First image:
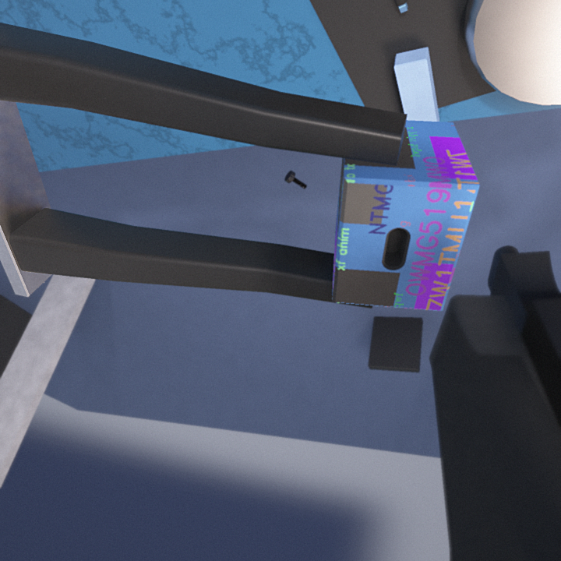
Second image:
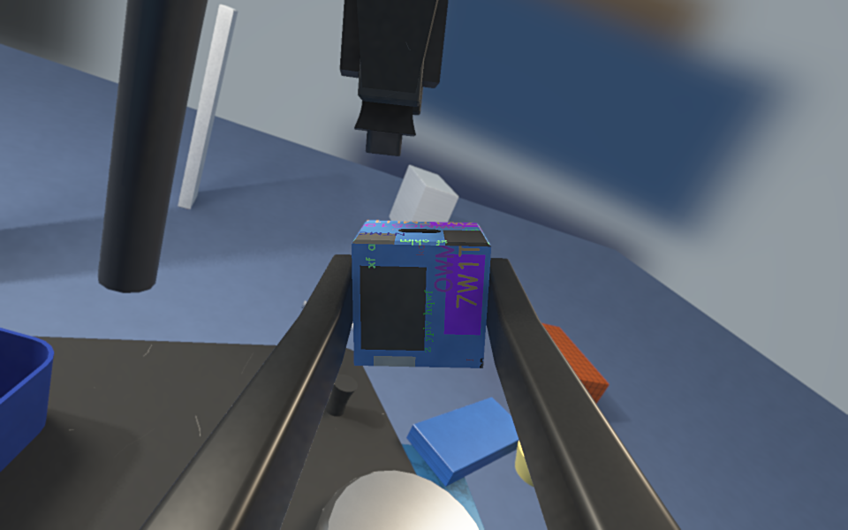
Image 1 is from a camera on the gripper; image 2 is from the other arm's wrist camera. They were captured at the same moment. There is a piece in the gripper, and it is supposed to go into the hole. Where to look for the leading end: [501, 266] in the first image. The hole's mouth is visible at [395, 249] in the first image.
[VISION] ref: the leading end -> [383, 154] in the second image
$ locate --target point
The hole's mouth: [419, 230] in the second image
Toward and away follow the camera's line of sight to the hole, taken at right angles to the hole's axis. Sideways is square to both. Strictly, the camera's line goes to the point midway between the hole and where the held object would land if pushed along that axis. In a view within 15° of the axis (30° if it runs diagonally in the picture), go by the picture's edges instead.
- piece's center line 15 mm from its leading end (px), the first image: [530, 333]
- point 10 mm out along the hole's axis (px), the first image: [399, 277]
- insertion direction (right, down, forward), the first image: [0.11, -0.63, 0.77]
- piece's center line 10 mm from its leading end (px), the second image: [386, 118]
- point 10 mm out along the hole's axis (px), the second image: [420, 193]
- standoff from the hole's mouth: 19.1 mm
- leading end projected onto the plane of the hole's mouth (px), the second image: [383, 219]
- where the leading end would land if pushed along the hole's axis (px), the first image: [479, 210]
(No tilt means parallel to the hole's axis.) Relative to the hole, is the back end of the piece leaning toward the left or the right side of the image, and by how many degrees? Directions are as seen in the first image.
Toward the right side, 3 degrees
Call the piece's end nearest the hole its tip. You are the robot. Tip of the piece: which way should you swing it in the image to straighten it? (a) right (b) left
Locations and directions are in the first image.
a
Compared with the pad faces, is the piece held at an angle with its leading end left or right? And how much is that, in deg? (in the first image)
0°
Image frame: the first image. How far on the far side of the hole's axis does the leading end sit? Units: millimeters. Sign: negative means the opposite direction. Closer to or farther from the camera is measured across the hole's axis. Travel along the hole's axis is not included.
-4.6
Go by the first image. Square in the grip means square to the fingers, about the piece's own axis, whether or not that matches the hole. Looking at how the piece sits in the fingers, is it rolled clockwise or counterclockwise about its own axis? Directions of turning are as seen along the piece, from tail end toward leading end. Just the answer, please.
counterclockwise
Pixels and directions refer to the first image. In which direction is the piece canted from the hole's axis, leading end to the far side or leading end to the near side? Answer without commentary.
near side
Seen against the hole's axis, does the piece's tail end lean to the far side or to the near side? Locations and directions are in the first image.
far side
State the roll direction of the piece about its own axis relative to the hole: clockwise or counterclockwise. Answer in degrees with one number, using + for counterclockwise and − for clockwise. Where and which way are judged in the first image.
+7
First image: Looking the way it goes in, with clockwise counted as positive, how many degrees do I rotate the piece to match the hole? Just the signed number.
+7
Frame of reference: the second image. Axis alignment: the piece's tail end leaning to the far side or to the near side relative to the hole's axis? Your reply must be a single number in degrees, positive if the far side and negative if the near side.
+5
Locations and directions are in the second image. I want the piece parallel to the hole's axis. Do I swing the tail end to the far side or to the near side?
near side
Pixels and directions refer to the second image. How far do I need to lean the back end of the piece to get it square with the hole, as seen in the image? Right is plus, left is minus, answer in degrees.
-5°
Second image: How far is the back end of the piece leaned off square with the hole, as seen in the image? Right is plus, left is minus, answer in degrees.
5°
